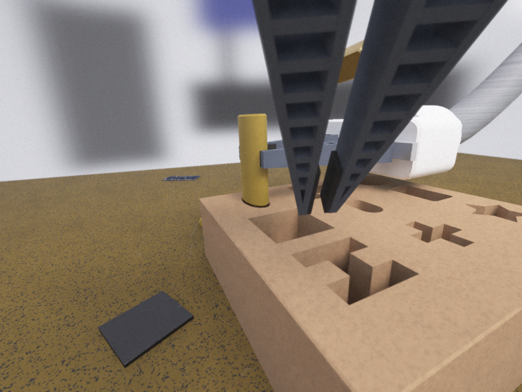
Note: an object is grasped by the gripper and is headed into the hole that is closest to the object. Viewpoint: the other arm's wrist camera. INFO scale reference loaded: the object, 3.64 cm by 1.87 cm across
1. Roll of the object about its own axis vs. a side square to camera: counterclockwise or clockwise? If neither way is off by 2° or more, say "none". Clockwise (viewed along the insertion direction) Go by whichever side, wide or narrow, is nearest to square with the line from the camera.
Counterclockwise

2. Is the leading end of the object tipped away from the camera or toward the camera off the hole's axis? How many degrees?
0°

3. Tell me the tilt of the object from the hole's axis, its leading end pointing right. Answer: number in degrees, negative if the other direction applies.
0

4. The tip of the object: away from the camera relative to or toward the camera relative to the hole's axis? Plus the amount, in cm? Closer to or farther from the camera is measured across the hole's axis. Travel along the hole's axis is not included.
Hard to tell from this view: somewhere between 0.20 cm toward and 1.00 cm away. A closer look or another angle would help.
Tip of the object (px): (255, 200)
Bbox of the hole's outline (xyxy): [242, 195, 269, 207]
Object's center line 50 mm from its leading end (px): (252, 140)
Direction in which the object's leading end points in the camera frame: [0.03, 0.95, 0.30]
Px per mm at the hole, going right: 1.2

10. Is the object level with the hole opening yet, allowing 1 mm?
Yes
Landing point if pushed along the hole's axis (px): (255, 200)
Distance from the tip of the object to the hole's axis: 0.01 cm
